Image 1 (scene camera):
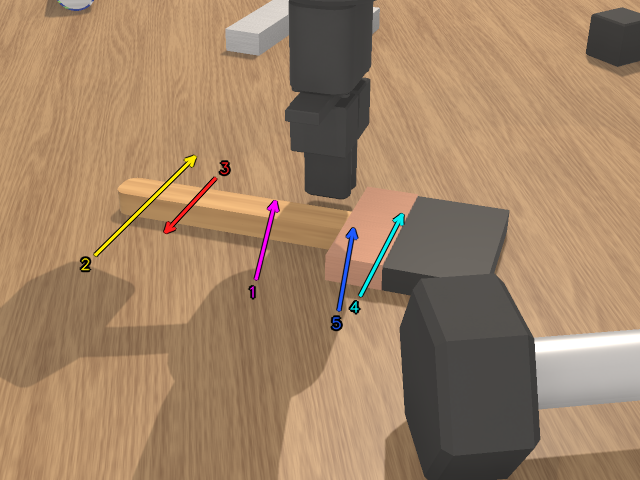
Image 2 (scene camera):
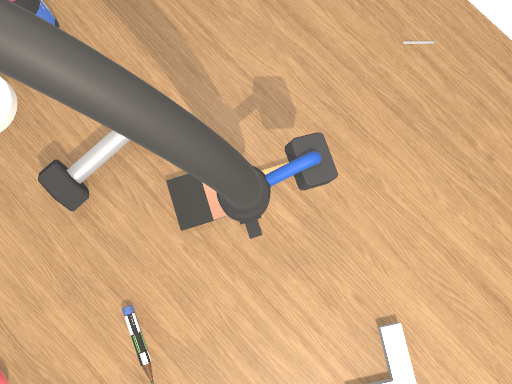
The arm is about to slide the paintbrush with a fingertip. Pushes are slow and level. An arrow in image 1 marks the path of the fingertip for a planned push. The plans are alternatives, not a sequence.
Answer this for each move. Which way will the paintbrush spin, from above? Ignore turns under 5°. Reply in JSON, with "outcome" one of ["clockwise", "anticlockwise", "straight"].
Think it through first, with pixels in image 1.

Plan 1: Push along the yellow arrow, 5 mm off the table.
Center of mass: (353, 232)
Path: (95, 254) to (194, 157)
Looking along the push, its line passes 107 mm left of the center of mass.
Pushing on the left turns it clockwise.
Answer: {"outcome": "clockwise"}

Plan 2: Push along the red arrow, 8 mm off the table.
Center of mass: (353, 232)
Path: (215, 178) to (165, 231)
Looking along the push, its line passes 83 mm right of the center of mass.
Pushing on the right turns it counterclockwise.
Answer: {"outcome": "anticlockwise"}

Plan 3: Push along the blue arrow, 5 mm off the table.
Center of mass: (353, 232)
Path: (339, 309) to (353, 229)
Looking along the push, its line passes 1 mm left of the center of mass.
That leaves almost no lever to turn it.
Answer: {"outcome": "straight"}
